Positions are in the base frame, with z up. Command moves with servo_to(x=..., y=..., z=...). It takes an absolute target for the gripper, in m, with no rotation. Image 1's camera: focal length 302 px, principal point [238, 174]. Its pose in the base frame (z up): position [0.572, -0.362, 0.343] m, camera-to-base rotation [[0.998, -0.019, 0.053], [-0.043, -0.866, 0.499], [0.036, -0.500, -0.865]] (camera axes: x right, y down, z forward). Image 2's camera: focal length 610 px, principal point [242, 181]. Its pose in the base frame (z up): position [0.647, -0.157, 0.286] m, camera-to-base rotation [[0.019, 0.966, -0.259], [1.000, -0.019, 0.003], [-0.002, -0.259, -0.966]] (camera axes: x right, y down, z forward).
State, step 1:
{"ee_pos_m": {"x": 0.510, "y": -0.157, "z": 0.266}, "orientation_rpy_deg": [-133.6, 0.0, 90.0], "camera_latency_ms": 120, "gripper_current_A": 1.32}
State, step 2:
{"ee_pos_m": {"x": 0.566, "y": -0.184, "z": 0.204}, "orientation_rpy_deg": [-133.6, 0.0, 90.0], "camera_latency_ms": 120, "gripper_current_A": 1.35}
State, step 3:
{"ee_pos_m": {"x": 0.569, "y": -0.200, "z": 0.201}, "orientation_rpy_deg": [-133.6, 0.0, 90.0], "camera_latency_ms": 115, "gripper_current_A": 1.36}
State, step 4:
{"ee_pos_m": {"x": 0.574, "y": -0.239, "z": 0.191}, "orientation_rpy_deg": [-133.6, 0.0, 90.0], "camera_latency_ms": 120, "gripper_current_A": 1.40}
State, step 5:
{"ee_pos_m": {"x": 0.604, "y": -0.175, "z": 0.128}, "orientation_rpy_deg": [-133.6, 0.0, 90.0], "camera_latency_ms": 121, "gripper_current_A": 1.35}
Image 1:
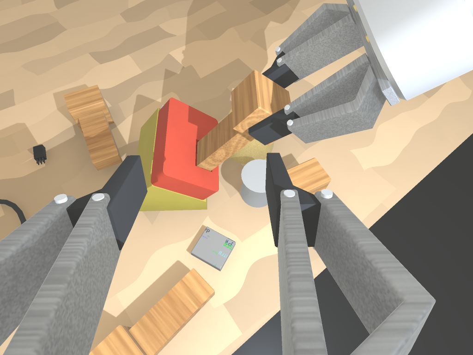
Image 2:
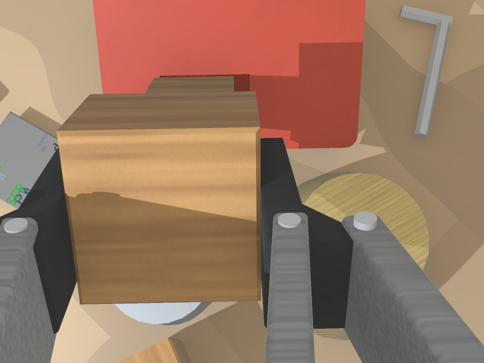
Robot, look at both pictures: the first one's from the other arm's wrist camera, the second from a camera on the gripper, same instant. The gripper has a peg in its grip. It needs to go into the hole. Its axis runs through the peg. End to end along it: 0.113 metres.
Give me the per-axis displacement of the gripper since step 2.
{"x": 0.038, "y": 0.009, "z": -0.076}
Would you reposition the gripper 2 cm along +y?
servo_to(x=0.604, y=-0.155, z=0.128)
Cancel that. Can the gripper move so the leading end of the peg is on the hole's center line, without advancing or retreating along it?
servo_to(x=0.606, y=-0.171, z=0.127)
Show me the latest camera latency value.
121 ms
